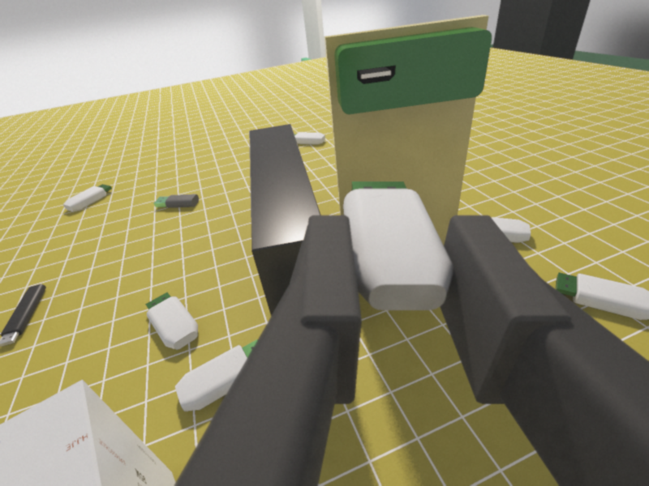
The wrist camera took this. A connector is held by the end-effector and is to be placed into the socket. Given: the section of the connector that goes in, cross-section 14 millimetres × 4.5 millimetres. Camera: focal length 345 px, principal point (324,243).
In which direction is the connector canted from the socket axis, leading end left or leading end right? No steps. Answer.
right

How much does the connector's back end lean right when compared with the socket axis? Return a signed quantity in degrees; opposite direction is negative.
-6

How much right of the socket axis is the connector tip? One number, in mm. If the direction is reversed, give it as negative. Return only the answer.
-10.7

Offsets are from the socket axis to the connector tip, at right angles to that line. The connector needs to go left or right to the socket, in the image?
Right

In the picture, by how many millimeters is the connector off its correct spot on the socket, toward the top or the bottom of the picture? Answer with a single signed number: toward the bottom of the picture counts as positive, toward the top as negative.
+17.5 mm

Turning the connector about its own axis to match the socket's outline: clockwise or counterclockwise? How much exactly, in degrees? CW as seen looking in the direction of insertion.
6° counterclockwise

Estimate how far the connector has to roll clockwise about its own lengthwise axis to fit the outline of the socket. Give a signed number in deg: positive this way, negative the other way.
-6
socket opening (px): (376,75)
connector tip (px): (376,188)
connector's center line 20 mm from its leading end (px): (387,227)
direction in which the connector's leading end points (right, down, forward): [0.00, -0.57, 0.82]
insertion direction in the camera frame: [-0.10, -0.60, 0.80]
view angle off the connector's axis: 27°
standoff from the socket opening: 56.2 mm
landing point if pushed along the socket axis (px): (346,122)
